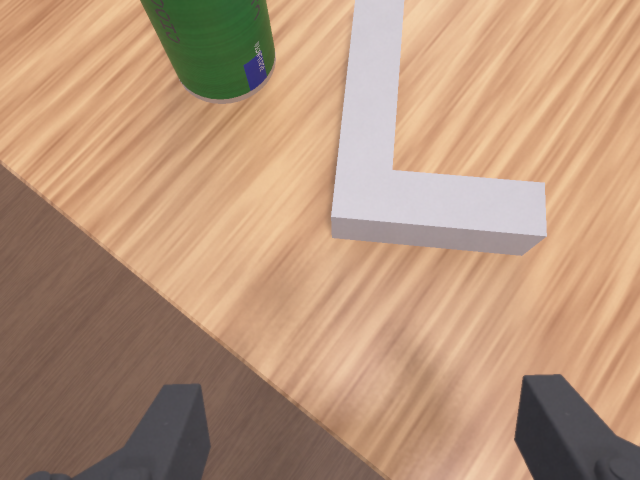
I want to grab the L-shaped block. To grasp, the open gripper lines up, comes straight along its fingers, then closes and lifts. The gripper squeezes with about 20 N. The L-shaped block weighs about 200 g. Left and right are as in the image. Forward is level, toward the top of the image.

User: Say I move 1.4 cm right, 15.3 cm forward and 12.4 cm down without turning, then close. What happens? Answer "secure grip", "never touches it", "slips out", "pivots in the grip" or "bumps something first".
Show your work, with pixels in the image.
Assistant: Open fingertips: (306, 126) and (430, 121)
Their height above the table: 2.1 cm
Way in: clear.
The fingers overlap it by 2.4 cm from their tips.
Width at the pads: 3.2 cm
Once gripped, the pads press on it head-on.
Weight: about 200 g
Center of mass: (398, 144)
The pads can hold that.
Answer: secure grip
